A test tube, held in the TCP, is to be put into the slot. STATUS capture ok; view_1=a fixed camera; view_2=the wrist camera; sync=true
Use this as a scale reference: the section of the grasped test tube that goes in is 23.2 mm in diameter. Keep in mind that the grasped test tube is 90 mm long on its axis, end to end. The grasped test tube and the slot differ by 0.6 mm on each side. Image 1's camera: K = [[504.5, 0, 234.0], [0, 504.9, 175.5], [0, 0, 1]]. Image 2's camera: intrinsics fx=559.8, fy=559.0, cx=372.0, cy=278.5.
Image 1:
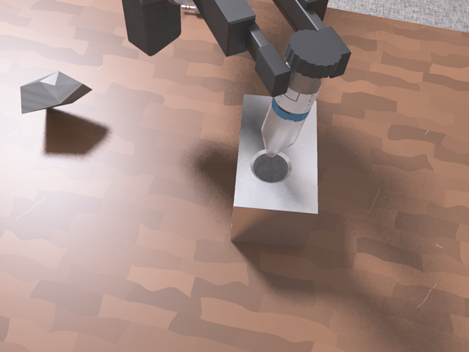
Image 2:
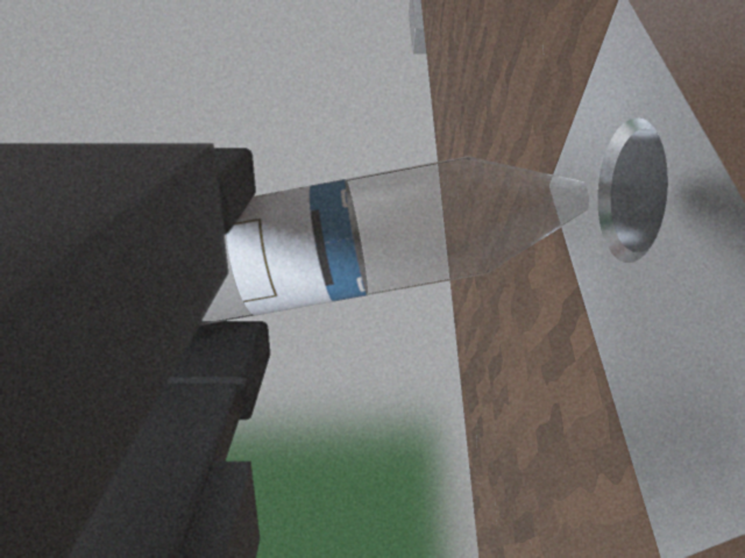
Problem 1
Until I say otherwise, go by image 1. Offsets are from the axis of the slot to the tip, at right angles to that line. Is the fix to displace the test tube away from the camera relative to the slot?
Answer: No
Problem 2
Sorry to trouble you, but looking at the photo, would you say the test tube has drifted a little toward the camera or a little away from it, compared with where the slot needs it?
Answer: away
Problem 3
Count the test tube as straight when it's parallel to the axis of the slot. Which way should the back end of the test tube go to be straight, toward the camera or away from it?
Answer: Toward the camera, by 6°.
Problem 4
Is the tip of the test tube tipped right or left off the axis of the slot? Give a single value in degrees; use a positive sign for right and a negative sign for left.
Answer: -8
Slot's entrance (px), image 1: (271, 165)
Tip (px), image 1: (270, 153)
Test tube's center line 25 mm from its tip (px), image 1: (280, 128)
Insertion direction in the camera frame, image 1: [-0.05, 0.54, 0.84]
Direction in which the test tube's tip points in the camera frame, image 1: [-0.21, 0.59, 0.78]
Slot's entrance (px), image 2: (628, 191)
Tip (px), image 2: (583, 196)
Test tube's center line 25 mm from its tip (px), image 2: (454, 219)
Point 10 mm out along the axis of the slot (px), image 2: (578, 192)
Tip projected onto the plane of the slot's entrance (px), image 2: (635, 195)
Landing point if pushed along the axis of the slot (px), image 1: (268, 162)
